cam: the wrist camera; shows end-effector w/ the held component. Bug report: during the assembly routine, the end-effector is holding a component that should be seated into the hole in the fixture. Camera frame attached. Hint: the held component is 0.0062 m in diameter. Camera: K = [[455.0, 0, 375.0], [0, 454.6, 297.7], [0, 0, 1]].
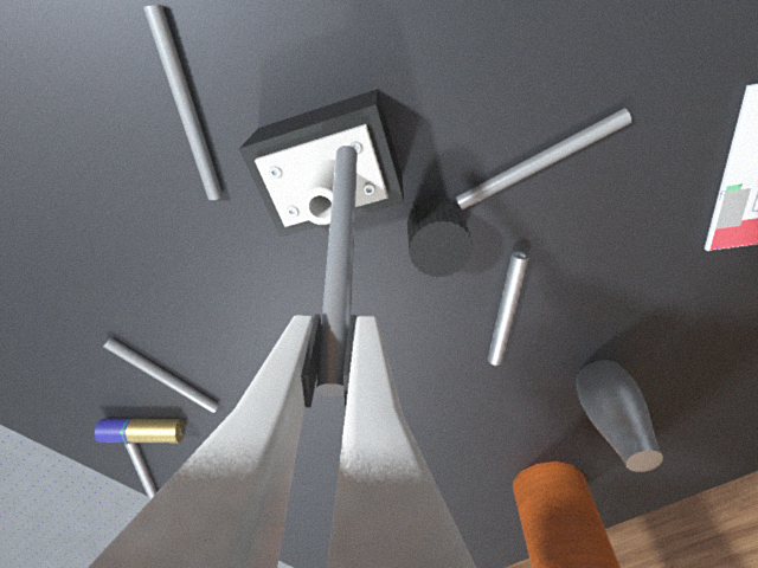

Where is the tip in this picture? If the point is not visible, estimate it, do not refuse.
(346, 154)

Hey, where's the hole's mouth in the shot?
(320, 207)

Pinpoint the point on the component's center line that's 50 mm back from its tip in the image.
(337, 301)

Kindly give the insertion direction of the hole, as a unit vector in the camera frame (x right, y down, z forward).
[0.03, -0.56, 0.82]

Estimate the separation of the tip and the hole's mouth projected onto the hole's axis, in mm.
1.3 mm

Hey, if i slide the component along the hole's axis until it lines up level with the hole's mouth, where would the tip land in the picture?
(347, 153)

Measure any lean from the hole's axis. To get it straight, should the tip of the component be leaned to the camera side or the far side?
Lean it 20° to the far side.

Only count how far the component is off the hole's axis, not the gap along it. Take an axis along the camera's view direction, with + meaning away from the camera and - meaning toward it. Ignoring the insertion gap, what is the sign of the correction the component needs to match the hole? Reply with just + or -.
+

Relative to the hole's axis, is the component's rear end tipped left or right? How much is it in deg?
right, 8°

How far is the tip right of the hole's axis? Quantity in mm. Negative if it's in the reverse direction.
3.0

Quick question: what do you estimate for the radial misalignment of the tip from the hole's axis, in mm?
18.5 mm
